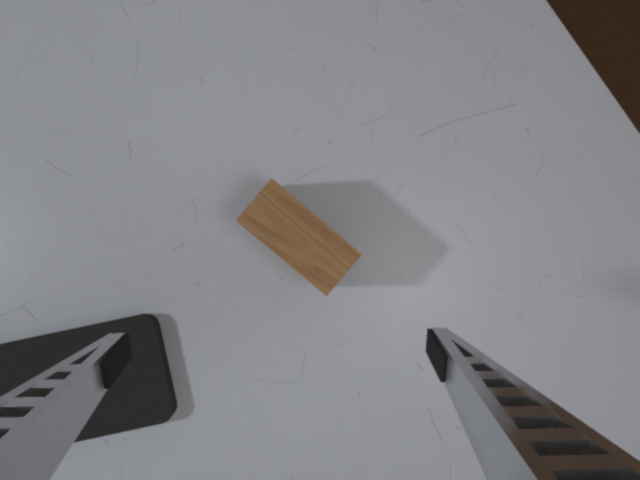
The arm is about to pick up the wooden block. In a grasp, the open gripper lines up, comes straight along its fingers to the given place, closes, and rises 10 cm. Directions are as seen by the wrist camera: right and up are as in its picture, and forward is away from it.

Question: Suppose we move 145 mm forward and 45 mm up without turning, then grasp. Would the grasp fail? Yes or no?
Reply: No

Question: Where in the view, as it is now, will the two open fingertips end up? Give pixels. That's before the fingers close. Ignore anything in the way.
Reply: [228, 221] and [371, 220]

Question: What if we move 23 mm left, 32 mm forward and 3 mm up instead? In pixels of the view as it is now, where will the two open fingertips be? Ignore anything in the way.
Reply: [107, 318] and [346, 314]

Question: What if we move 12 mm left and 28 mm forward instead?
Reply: [130, 327] and [376, 323]
